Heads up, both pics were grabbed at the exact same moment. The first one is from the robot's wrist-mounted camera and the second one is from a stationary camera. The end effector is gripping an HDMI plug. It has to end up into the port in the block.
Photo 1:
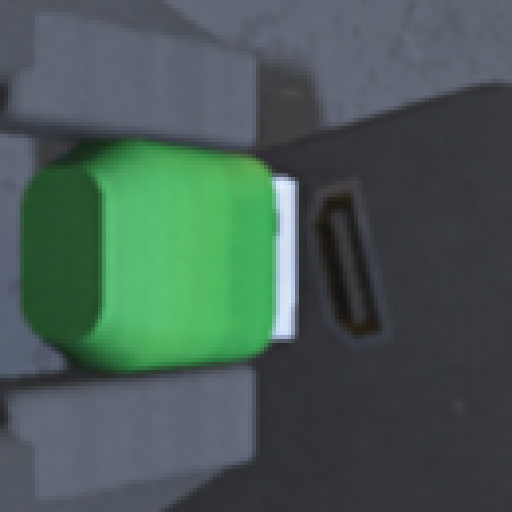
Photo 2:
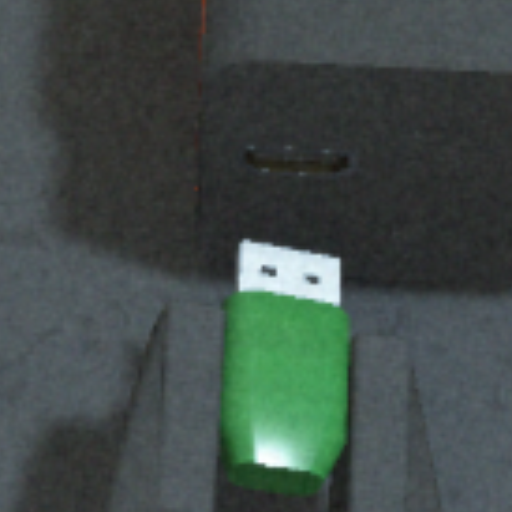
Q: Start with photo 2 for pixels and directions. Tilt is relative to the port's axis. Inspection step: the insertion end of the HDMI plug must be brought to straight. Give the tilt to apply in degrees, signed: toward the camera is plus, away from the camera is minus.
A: 2°
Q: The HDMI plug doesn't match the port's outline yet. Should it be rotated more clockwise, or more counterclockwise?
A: It should be rotated more counterclockwise.
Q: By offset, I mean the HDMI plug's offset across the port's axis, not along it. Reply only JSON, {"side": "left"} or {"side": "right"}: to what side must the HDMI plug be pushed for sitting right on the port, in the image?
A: {"side": "right"}
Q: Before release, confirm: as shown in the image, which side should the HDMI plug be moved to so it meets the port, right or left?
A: Right
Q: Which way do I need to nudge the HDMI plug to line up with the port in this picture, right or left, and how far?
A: Right, 0.7 mm
